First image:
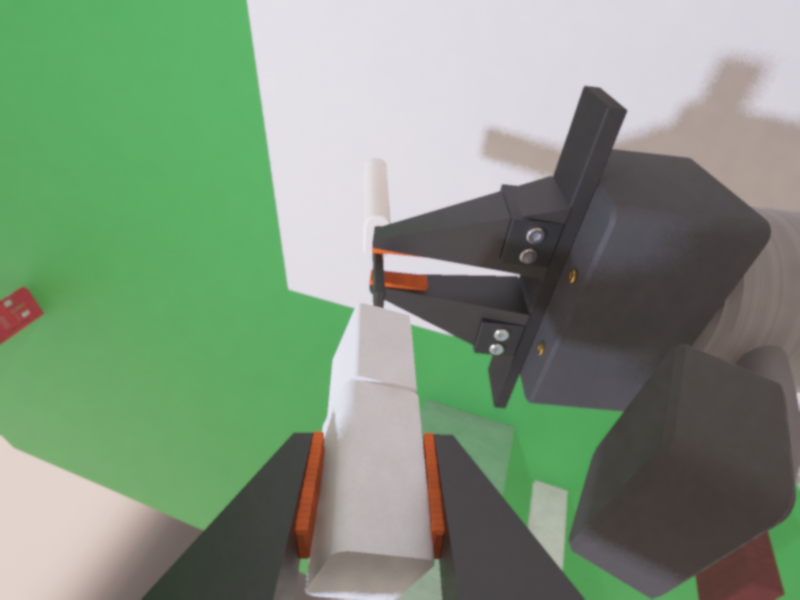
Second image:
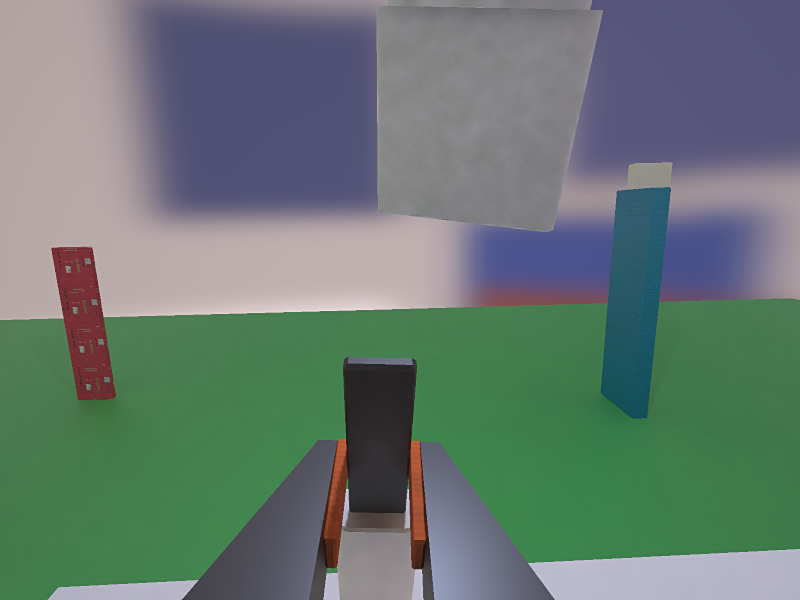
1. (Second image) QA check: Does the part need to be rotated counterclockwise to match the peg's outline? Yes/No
Yes
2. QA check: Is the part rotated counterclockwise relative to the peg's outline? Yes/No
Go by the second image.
No
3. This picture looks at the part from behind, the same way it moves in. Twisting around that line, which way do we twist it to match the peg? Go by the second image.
Counterclockwise.
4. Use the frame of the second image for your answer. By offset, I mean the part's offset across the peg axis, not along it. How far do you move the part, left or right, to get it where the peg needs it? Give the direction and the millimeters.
12.0 mm left
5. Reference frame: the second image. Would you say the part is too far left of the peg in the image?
No
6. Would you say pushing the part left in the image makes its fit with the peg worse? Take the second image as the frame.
No
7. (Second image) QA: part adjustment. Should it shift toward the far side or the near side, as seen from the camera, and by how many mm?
Near side, 4.9 mm
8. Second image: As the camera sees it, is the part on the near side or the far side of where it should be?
the far side
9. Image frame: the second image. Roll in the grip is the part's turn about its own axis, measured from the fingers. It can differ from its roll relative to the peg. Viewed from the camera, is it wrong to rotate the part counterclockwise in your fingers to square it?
No
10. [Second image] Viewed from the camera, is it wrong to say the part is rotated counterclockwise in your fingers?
Yes
